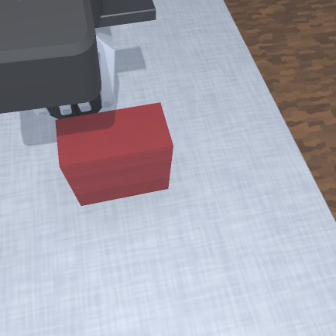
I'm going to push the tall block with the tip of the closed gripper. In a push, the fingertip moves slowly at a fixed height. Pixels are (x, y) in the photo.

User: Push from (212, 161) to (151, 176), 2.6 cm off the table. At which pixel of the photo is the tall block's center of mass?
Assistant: (117, 158)

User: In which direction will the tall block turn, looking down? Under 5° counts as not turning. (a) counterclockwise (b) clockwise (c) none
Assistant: b
